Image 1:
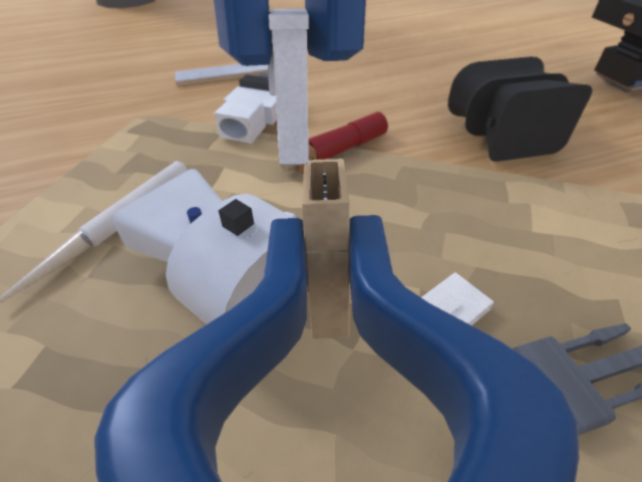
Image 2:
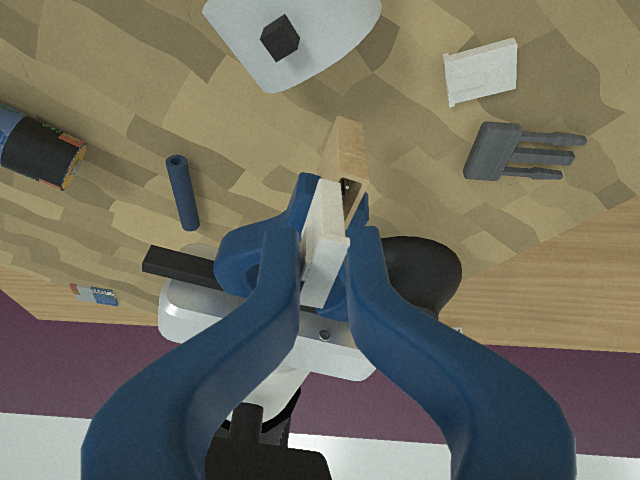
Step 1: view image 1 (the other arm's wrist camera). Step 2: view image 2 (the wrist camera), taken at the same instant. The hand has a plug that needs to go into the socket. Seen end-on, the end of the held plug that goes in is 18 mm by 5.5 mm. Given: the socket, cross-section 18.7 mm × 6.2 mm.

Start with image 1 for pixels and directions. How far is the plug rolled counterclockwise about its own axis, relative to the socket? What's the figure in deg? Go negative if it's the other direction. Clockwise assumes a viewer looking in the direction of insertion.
+3

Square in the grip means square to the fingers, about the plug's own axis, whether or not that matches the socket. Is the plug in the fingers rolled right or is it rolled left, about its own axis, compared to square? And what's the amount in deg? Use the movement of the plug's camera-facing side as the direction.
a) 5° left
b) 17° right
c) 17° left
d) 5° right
c

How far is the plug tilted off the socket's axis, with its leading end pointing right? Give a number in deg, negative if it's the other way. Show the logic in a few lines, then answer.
Leading end at [294, 148]
20 mm back along its center line: [290, 40]
If it were straight, that would be at [285, 41]
The difference has a component of 4.6 px right
At about 5.59 px/mm, that's 4.6 / 5.59 = 0.8 mm
Its back end leans asin(0.8 / 20) = 2° that way, so its leading end points left
So: -2

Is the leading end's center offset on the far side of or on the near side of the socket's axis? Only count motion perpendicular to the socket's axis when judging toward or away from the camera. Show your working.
Image 1: leading end at [294, 148], socket at [324, 179]
Image 2: leading end at [320, 209], socket at [339, 207]
Let g be the gap along the axis, d the offset away from image 1's camera, and s the offset to the right in image 1
s ≈ -6.0 mm
In image 1 it looks 6.4 mm out along the axis: 0.91 g + 0.42 d + 0.02 s = 6.4
In image 2 it looks 0.3 mm out along the axis: 0.57 g - 0.78 d + 0.26 s = 0.3
Solving: g = 6.2 mm, d = 2.1 mm
So: far side

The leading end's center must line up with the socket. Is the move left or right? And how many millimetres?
6.0 mm right

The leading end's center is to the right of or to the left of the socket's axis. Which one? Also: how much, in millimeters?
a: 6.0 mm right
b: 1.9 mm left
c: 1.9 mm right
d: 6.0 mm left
d
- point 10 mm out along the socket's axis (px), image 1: [323, 132]
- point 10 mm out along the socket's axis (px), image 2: [339, 230]
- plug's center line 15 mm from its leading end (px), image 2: [321, 246]
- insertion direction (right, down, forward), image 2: [0.03, -0.63, 0.77]
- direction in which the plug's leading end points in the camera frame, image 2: [-0.01, -0.63, 0.78]
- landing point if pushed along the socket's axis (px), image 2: [320, 196]
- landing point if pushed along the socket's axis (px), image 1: [296, 176]
